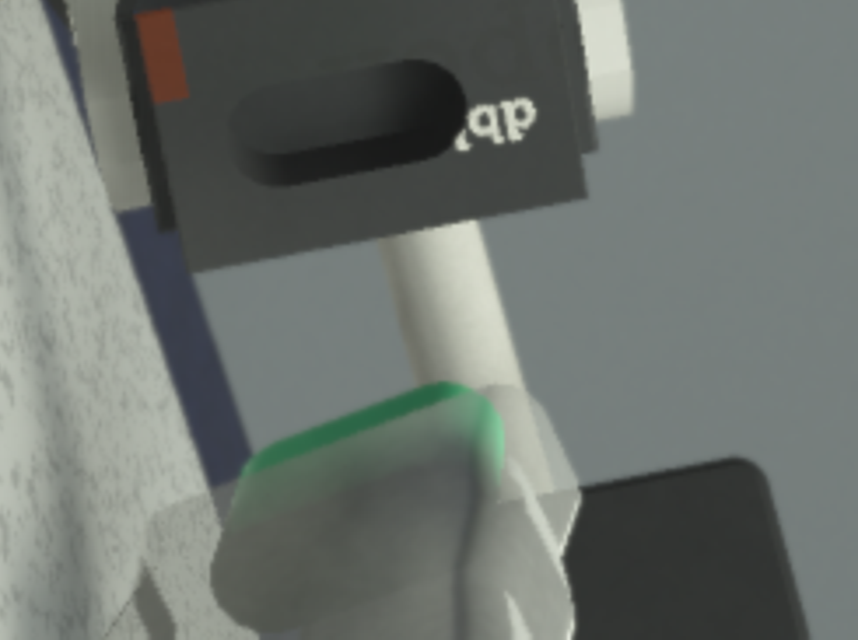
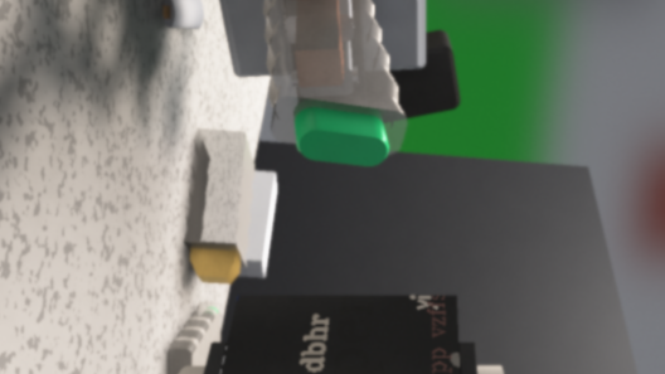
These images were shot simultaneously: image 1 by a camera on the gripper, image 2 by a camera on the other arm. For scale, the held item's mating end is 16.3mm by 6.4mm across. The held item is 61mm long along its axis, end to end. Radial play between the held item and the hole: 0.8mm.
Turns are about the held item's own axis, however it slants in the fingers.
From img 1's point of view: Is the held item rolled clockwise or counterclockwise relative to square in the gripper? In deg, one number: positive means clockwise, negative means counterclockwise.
-15.0
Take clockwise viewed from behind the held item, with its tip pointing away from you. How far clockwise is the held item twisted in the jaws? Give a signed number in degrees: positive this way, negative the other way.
-15.0
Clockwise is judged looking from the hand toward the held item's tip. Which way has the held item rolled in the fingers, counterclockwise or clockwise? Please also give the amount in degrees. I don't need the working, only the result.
15.0° counterclockwise
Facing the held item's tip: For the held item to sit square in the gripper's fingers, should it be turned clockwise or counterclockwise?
counterclockwise
